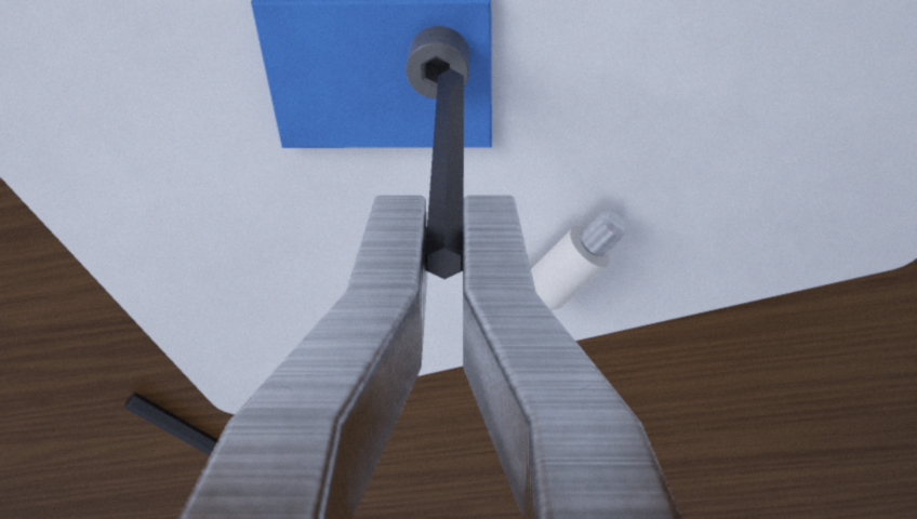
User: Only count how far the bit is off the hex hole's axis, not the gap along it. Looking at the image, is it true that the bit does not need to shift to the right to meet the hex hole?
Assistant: Yes

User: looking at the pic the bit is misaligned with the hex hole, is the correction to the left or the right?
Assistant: to the left

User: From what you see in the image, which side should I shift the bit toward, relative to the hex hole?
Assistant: The left

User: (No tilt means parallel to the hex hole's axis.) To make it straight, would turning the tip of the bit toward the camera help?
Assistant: Yes

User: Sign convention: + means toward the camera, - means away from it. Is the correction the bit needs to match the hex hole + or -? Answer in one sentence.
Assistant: The correction is -.

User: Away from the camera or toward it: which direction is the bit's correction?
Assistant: Away from the camera.

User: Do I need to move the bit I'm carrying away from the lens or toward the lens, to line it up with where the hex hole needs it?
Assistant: I need to move it away from the lens.
